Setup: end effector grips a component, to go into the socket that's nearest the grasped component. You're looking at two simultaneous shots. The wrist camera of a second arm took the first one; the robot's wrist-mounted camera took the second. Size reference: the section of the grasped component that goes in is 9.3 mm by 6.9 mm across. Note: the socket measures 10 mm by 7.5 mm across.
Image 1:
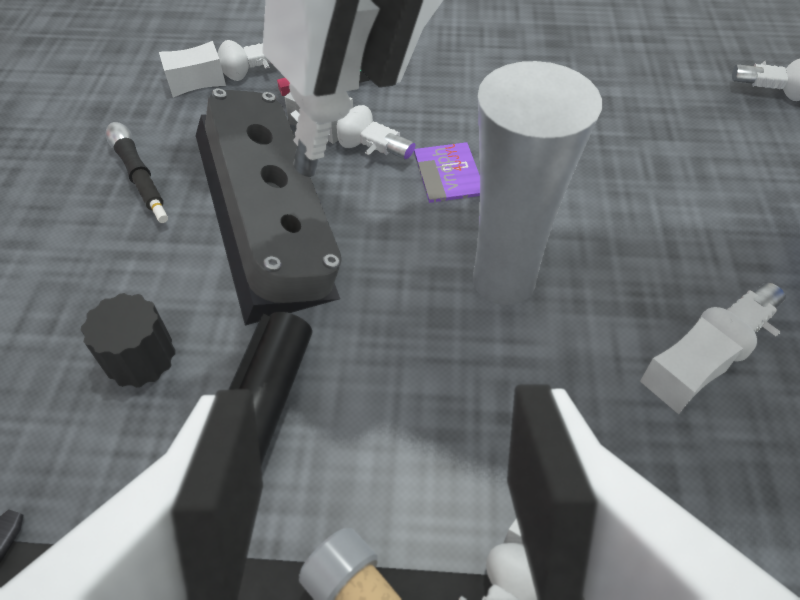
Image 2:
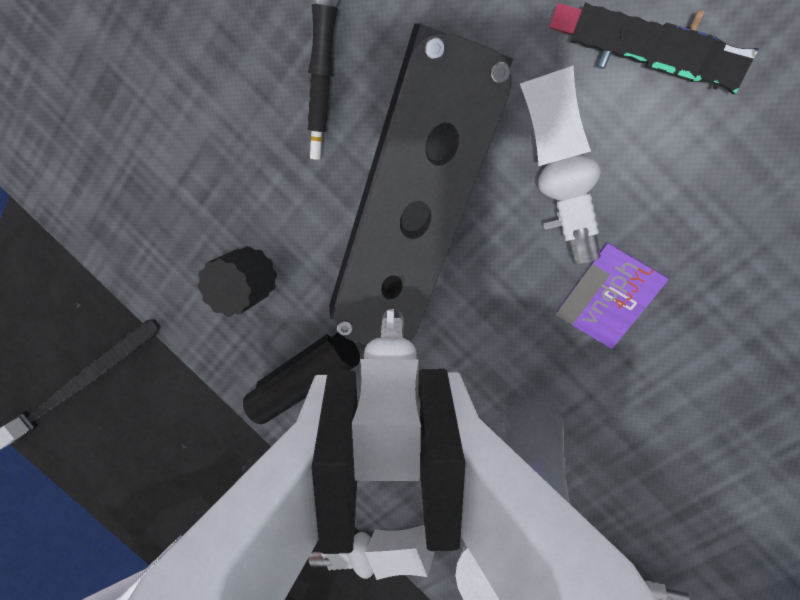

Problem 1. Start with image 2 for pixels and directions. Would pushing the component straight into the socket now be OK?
No. Tilt the component's tail end 2° right, pivoting on its tip. Twist it 18° clockwise, as seen from its tail end. Then push it straight in.
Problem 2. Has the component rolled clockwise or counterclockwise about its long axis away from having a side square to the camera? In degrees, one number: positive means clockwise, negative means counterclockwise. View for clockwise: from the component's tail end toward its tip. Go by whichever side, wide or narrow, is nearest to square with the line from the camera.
-3
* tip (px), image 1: (304, 168)
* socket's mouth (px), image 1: (290, 223)
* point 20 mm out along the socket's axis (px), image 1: (301, 181)
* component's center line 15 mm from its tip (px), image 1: (312, 132)
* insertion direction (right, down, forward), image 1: [-0.30, 0.65, 0.70]
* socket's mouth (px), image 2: (391, 287)
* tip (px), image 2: (392, 320)
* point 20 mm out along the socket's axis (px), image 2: (392, 312)
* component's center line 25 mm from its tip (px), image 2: (390, 363)
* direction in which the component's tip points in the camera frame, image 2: [0.01, -0.44, 0.90]
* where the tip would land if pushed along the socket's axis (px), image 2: (391, 287)
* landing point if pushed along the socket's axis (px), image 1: (290, 223)
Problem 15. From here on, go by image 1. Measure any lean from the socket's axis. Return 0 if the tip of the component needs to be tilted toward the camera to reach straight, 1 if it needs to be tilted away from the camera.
0
